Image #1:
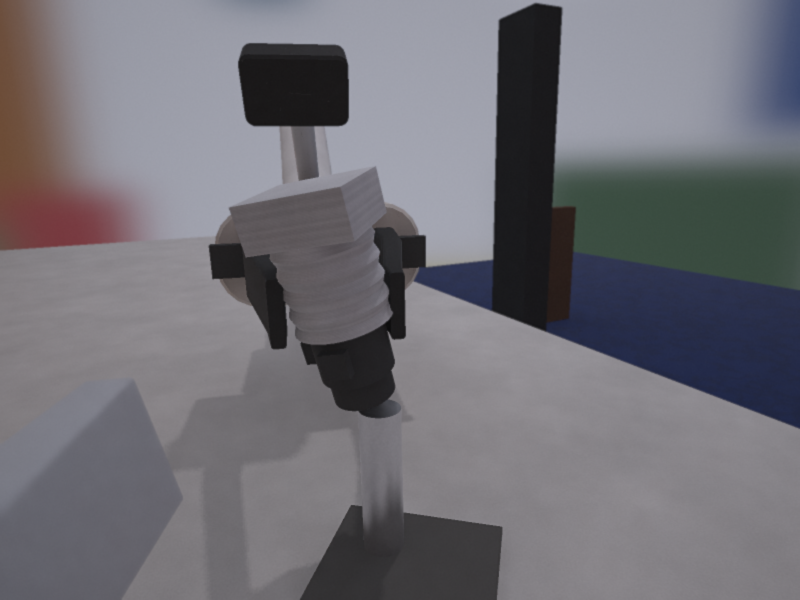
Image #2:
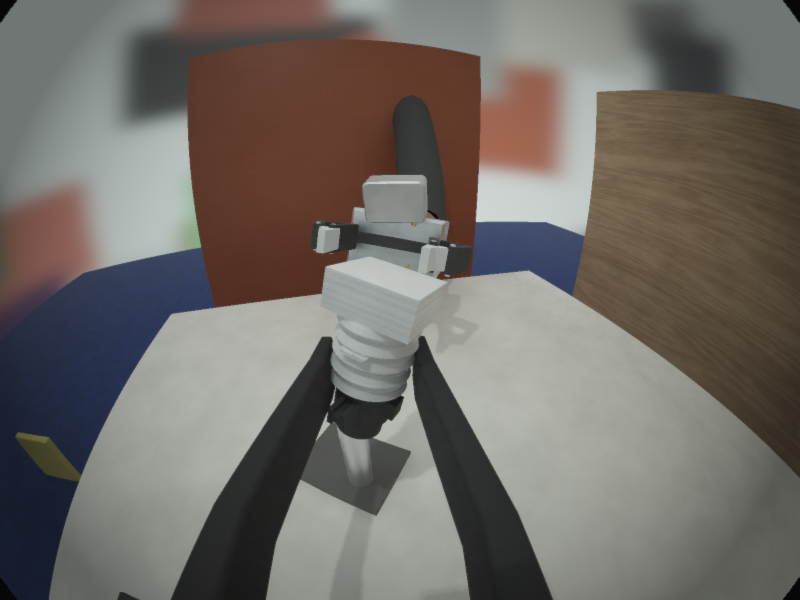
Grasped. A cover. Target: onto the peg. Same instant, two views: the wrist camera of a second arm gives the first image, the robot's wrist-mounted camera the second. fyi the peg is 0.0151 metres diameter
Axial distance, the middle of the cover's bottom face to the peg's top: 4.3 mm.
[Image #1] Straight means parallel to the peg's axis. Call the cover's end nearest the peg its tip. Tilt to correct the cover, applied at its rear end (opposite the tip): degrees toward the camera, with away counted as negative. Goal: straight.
-7°
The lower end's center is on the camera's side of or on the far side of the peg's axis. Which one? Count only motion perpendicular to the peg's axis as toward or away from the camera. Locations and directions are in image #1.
far side
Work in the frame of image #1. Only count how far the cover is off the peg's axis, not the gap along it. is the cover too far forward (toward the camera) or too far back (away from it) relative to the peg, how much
too far back, 3.5 mm
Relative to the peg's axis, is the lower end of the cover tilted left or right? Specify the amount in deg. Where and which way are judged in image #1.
right, 12°
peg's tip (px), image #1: (379, 408)
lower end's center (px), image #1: (365, 393)
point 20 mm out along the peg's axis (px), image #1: (377, 354)
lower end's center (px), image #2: (358, 423)
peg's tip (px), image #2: (351, 422)
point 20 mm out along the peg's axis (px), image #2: (347, 394)
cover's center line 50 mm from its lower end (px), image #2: (377, 332)
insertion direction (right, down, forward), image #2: [0.00, 0.90, 0.44]
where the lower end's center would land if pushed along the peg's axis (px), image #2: (359, 428)
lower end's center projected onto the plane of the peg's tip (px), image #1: (365, 404)
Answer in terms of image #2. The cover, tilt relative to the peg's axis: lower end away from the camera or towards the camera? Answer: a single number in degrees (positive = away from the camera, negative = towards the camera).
-3
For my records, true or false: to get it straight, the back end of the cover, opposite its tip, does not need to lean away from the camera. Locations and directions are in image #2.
True
